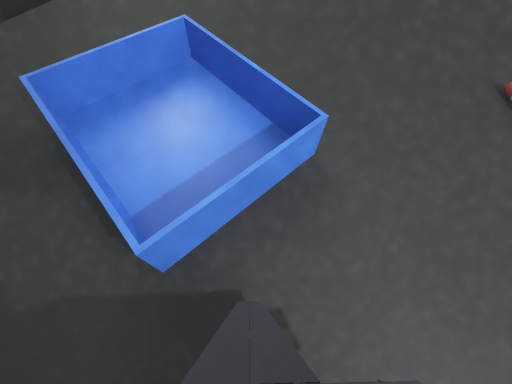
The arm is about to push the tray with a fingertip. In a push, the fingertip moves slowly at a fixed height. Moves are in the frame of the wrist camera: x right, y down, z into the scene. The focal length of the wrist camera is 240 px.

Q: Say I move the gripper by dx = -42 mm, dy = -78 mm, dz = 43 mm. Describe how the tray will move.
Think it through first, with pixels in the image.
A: The push goes from (249, 304) to (196, 178).
In the image, it goes mostly up.
The center of mass is at (178, 124).
The push's line passes through the center of mass.
Pushing up, through the center of mass, slides it with almost no turn.
Answer: It slides along with almost no turn.

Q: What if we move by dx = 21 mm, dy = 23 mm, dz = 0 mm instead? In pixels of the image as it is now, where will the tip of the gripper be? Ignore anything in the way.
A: (284, 343)
